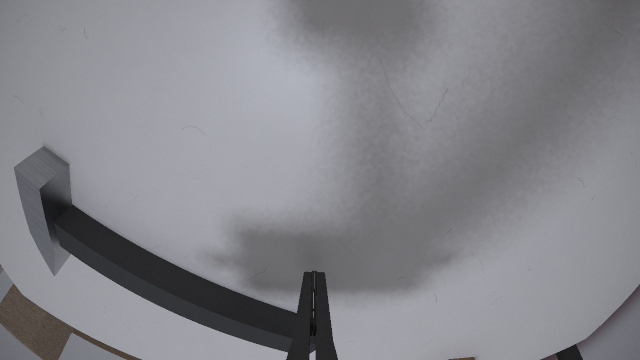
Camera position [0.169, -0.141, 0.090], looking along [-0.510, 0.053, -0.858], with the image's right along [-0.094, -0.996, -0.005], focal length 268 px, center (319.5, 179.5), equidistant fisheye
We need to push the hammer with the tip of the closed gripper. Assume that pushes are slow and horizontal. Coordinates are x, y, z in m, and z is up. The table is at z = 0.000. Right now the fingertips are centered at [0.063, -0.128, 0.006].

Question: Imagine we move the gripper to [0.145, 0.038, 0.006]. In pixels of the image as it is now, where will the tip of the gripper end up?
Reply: [29, 164]

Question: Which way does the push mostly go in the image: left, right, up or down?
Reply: left

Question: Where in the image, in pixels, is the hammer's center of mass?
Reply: [60, 223]

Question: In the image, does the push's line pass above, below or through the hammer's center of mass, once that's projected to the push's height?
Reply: Above it

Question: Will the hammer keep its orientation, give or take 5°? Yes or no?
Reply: No
